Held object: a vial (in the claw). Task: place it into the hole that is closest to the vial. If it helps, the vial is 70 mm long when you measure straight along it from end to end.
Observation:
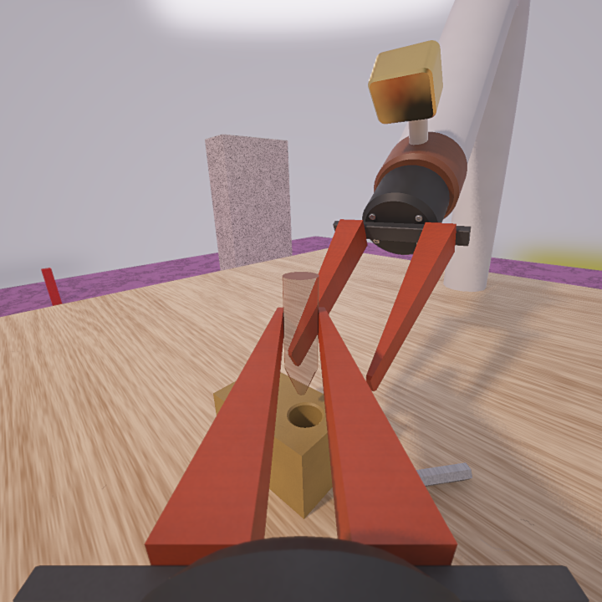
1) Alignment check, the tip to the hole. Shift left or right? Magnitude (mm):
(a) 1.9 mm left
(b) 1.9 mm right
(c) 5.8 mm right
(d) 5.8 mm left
b
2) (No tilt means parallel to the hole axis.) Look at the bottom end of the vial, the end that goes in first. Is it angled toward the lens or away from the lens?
toward
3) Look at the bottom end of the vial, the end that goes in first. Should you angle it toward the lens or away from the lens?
away
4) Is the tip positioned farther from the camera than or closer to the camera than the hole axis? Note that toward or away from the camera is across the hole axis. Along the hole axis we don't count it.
Farther
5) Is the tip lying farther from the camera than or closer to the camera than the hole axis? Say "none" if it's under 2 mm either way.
Farther
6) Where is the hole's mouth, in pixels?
(305, 414)
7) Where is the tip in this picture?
(301, 392)
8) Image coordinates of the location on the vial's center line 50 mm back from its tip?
(300, 311)
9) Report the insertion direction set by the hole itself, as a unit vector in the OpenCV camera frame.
[0.03, 0.94, 0.34]
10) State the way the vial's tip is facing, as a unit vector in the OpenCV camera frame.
[0.01, 0.95, 0.30]
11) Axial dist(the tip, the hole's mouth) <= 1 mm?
No
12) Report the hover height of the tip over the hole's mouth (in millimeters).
11.6 mm
